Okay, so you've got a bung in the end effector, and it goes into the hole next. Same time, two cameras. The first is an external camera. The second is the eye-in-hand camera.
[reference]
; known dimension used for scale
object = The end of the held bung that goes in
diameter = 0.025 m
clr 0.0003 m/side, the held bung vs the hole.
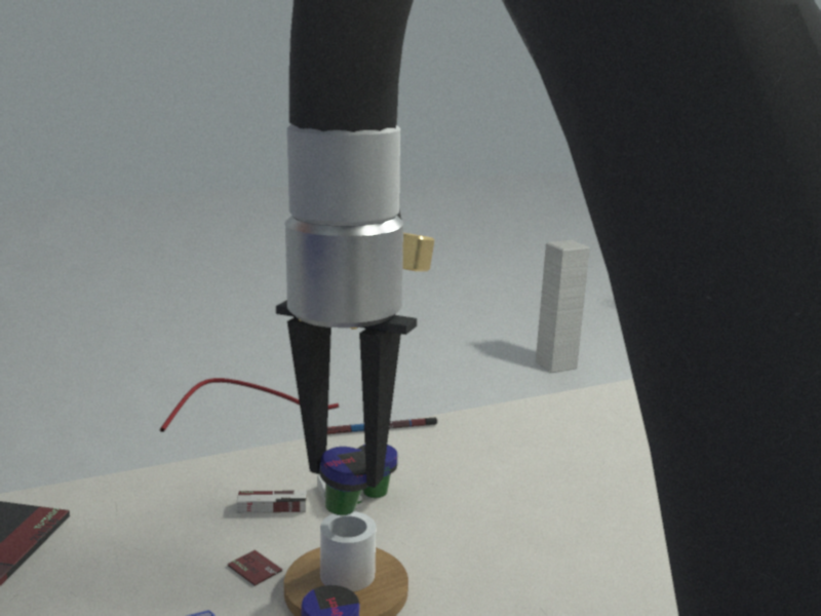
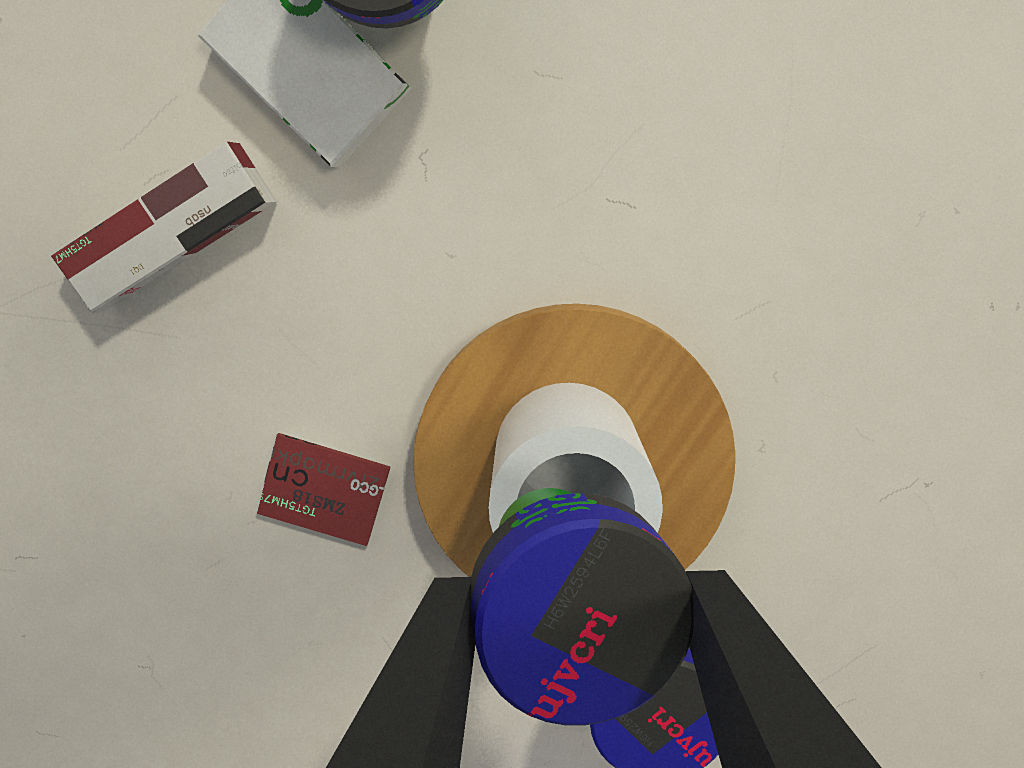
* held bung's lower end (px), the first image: (339, 506)
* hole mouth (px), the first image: (348, 526)
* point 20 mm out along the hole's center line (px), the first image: (348, 500)
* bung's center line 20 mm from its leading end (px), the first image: (344, 481)
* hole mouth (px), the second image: (575, 509)
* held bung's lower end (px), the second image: (547, 536)
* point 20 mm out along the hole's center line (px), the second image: (581, 550)
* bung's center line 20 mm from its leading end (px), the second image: (567, 580)
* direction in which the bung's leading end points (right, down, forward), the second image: [-0.13, -0.20, 0.97]
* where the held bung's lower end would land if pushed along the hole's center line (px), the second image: (545, 509)
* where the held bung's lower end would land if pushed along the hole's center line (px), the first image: (339, 524)
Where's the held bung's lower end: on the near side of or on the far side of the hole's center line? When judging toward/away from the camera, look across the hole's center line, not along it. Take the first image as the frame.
far side
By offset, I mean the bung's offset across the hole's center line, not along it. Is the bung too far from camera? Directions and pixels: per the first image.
Yes
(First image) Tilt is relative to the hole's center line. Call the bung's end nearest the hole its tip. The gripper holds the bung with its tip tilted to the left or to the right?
The tip is tilted to the left.
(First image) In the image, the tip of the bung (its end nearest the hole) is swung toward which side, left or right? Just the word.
left
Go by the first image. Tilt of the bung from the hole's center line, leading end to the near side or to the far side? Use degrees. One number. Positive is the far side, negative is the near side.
+2.5
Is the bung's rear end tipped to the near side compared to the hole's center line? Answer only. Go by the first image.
yes
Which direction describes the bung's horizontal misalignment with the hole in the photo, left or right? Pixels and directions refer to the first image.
Left
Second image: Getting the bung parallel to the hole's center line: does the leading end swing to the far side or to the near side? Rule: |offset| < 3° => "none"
none
